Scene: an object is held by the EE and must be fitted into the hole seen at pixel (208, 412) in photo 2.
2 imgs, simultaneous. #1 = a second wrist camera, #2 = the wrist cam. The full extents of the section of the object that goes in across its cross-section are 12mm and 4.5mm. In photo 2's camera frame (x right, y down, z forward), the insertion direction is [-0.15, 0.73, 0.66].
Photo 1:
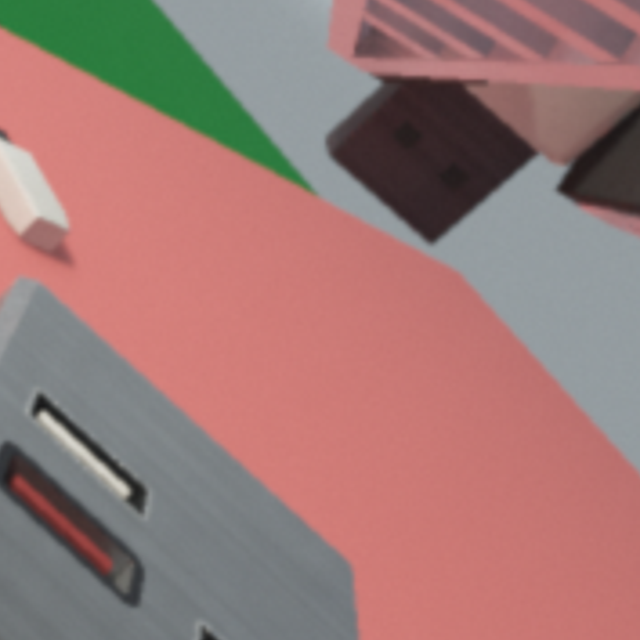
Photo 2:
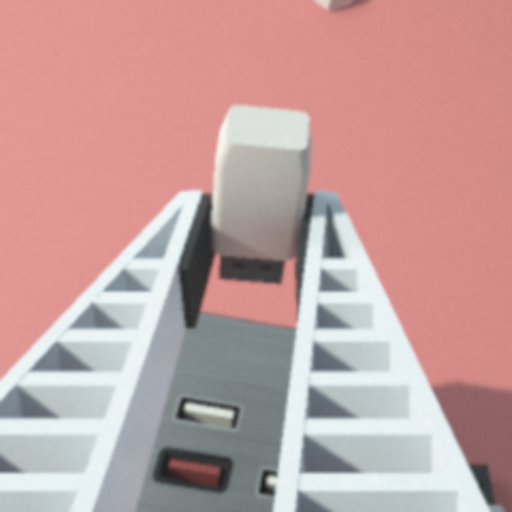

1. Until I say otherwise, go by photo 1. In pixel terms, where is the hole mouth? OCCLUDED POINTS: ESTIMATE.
[89, 452]
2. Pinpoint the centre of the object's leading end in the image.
[376, 191]
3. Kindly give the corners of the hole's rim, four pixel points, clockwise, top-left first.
[38, 389], [148, 489], [142, 518], [28, 413]
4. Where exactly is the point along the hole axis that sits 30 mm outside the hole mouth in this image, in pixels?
[349, 200]
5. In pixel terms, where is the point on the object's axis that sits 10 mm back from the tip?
[465, 111]
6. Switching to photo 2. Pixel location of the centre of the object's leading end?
[251, 272]
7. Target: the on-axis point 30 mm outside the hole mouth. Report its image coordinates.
[211, 331]
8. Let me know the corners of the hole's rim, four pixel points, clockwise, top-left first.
[180, 396], [241, 406], [236, 429], [174, 419]
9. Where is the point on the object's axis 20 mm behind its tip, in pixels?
[258, 211]
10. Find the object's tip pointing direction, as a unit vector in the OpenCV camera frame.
[-0.16, 0.69, 0.70]
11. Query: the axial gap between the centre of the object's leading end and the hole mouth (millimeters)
29.7
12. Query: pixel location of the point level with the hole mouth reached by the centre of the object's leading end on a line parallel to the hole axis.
[244, 354]
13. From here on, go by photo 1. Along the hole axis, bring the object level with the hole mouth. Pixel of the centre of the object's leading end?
[143, 415]
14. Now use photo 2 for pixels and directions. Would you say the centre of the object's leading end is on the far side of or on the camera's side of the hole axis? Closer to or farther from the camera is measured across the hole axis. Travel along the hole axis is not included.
far side
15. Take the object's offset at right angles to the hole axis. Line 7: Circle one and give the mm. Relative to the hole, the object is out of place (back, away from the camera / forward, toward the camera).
Back, away from the camera, 13.1 mm
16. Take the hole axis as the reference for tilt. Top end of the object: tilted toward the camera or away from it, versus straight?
Toward
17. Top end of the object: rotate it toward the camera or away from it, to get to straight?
Away
